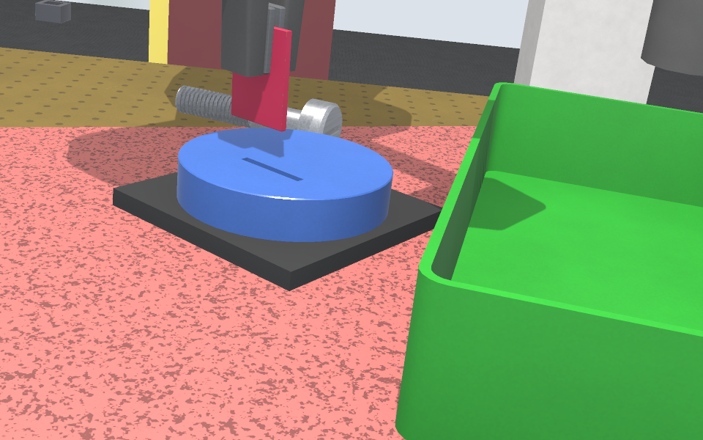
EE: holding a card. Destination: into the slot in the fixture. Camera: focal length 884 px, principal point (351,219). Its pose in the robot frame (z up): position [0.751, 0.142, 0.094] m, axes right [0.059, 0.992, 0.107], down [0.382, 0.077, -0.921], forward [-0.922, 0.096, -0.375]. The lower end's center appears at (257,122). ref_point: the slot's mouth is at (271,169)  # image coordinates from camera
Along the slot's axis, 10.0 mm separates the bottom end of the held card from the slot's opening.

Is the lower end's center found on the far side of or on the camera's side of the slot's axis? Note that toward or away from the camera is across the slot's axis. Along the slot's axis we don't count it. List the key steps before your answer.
Lower end at (257,122), slot at (271,169)
Gap along the axis ≈ 10.0 mm
Pushed straight in, it lands at (255,151)
Its miss has a component of 16.0 px away from the camera
Scale that way ≈ 0.99 px/mm
Offset = 16.0 / 0.99 = 16.2 mm
Final answer: Far side
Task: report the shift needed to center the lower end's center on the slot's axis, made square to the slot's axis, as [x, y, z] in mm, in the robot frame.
[16.1, 5.7, 0.0]
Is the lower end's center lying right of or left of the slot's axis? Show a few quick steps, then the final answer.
Lower end at (257,122), slot at (271,169)
Gap along the axis ≈ 10.0 mm
Pushed straight in, it lands at (255,151)
Its miss has a component of 17.2 px left
Scale that way ≈ 3.09 px/mm
Offset = 17.2 / 3.09 = 5.6 mm
Final answer: Left
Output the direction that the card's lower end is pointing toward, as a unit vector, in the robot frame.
[0.02, 0.02, -1.00]
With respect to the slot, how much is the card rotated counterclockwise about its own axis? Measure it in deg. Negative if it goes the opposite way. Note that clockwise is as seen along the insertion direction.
-2
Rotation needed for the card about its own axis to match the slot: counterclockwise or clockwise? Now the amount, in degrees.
Counterclockwise, 2 degrees
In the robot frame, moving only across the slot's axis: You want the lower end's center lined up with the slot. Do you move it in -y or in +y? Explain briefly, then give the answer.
Move right ≈ 5.6 mm, along [-0.01, 1.00, 0.00]
Move away from the camera ≈ -16.2 mm, along [-1.00, -0.01, 0.00]
y: 5.6 × 1.0 + -16.2 × -0.01 = 5.8 mm
Final answer: +y
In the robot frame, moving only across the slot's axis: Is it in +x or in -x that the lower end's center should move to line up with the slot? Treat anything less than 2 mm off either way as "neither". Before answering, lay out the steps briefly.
Move right ≈ 5.6 mm, along [-0.01, 1.00, 0.00]
Move away from the camera ≈ -16.2 mm, along [-1.00, -0.01, 0.00]
x: 5.6 × -0.01 + -16.2 × -1.0 = 16.1 mm
Final answer: +x
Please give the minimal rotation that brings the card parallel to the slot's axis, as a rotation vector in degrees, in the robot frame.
[-1, 1, 0]
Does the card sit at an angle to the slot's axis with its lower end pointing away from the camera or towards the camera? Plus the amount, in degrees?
Towards, 1 degree
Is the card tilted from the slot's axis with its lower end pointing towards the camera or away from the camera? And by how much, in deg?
Towards, 1 degree
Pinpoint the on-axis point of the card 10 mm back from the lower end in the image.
(259,92)
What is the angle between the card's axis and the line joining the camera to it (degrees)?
75 degrees
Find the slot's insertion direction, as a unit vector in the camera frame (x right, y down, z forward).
[-0.11, 0.92, 0.37]
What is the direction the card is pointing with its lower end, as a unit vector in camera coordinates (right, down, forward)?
[-0.08, 0.93, 0.36]
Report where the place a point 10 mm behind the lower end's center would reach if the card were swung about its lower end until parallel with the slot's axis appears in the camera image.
(259,93)
